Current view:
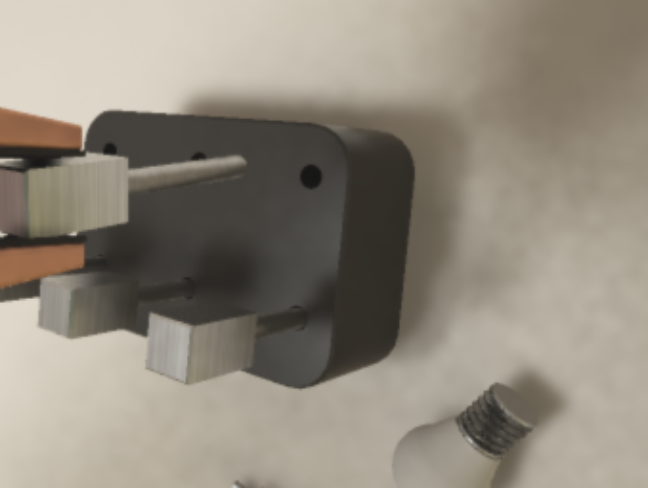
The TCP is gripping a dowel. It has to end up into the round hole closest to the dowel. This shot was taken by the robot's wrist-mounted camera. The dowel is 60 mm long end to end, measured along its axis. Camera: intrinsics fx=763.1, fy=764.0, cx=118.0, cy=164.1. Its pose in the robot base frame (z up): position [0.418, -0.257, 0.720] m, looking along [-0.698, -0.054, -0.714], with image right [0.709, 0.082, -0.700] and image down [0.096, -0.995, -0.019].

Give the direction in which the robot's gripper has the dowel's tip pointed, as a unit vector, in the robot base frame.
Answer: [0.06, 0.12, -0.99]
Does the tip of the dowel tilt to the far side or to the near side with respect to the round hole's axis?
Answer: Near side
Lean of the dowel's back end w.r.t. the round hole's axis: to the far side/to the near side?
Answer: Far side
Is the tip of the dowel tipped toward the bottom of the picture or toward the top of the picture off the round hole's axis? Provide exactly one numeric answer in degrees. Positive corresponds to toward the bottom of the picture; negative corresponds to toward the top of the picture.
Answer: -6.6
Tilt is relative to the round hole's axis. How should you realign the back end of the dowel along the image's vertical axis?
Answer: Tilt it up
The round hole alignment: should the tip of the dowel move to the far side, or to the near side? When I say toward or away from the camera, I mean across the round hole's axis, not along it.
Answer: Near side
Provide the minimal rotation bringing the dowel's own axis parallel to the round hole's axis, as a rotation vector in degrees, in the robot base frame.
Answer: [-7, 3, 0]
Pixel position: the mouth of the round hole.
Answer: (310, 176)
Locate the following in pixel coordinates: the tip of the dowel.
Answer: (245, 165)
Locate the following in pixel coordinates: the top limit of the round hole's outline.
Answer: (311, 164)
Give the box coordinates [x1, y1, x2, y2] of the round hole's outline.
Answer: [300, 164, 322, 189]
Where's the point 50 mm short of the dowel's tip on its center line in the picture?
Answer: (57, 193)
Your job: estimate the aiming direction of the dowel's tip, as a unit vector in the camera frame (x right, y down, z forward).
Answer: [0.75, -0.10, 0.66]
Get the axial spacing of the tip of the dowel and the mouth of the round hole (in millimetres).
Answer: 24.2 mm
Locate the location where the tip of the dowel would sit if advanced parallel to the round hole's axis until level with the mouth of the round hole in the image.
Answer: (305, 167)
